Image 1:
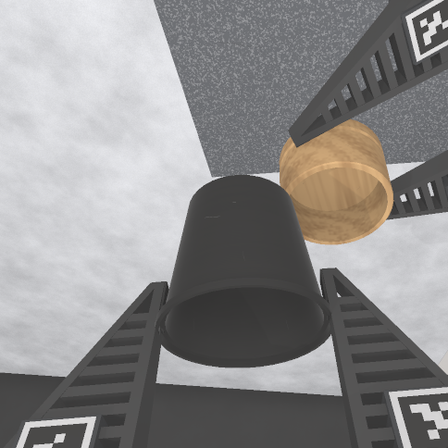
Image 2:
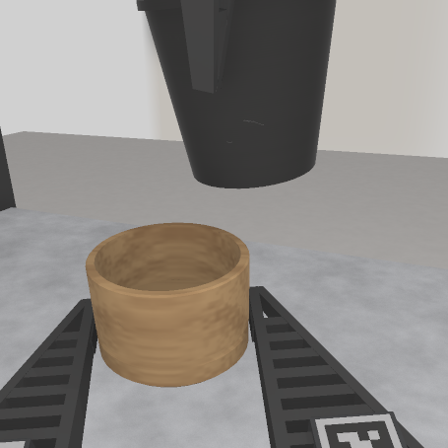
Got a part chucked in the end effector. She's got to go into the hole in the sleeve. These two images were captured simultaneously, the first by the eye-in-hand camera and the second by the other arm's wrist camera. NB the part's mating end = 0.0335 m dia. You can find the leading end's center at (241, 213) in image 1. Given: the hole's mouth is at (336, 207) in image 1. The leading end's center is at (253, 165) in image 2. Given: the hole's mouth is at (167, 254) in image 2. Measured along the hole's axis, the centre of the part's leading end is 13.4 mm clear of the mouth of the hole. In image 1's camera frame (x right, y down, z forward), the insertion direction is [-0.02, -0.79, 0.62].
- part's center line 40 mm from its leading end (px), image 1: (245, 324)
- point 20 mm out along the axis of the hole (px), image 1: (342, 249)
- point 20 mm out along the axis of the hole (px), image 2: (161, 174)
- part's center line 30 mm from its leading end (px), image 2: (243, 45)
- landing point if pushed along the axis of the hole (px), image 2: (252, 212)
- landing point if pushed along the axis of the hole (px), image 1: (242, 185)
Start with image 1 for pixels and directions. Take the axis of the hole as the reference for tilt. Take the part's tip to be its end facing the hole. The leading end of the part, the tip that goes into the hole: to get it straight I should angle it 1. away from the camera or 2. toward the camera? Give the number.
1
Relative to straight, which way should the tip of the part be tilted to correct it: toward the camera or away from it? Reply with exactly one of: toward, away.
away
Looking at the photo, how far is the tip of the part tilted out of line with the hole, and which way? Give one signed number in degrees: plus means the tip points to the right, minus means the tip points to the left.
-3.0°
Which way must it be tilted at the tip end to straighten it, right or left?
right
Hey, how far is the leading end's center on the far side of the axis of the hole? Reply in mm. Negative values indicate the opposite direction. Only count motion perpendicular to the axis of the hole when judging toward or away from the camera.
-12.6
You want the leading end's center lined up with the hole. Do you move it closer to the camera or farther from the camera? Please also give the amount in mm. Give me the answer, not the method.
farther, 12.6 mm
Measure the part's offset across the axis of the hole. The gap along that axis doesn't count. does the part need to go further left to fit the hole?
no
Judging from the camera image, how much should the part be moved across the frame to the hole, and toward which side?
32.1 mm toward the right
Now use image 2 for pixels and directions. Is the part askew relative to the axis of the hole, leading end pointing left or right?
right
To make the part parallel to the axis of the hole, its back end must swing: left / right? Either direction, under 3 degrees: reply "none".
right
